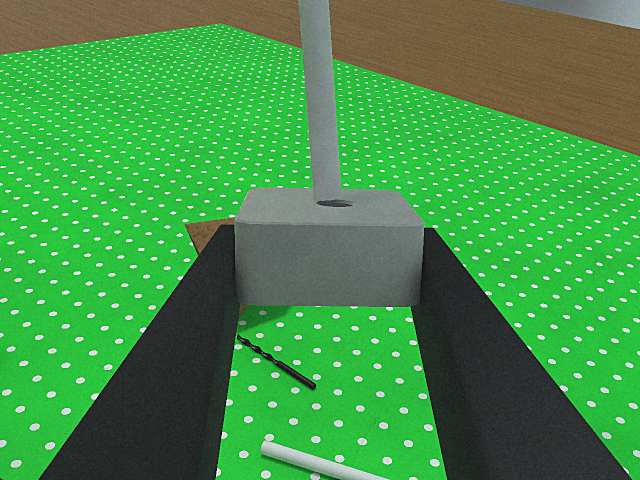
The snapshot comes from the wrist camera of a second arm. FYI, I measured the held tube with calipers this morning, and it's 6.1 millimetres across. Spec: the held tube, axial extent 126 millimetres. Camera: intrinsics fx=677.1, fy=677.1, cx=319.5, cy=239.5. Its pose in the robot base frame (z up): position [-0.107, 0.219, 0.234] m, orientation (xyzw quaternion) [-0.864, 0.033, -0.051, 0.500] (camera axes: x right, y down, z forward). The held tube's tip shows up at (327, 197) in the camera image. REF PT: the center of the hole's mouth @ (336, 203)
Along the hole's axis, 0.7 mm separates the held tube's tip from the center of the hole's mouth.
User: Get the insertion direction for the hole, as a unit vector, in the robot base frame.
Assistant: [0.00, -0.28, -0.96]

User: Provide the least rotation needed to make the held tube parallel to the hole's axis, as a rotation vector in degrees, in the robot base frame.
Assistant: [0, 5, -2]

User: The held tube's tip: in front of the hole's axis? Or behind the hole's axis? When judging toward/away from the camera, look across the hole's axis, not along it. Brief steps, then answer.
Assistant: Tip at (327, 197), hole at (336, 203)
Gap along the axis ≈ 0.7 mm
Pushed straight in, it lands at (327, 201)
Its miss has a component of 1.7 px away from the viewer
Scale that way ≈ 0.83 px/mm
Offset = 1.7 / 0.83 = 2.0 mm
So: Behind

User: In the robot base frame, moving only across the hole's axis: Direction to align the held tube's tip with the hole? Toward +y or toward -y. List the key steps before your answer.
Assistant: Move to the right ≈ 1.9 mm, along [0.99, -0.13, 0.04]
Move away from the viewer ≈ -2.1 mm, along [0.14, 0.95, -0.28]
y: 1.9 × -0.13 + -2.1 × 0.95 = -2.2 mm
So: -y

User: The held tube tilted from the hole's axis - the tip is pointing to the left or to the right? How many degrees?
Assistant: Right, 5°

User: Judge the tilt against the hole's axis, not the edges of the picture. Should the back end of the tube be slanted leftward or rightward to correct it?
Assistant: It should be slanted rightward.
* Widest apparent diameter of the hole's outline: 34 px
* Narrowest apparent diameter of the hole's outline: 6 px
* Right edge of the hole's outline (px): (353, 203)
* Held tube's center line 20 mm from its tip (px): (320, 103)
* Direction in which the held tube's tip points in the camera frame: [0.07, 0.97, 0.25]
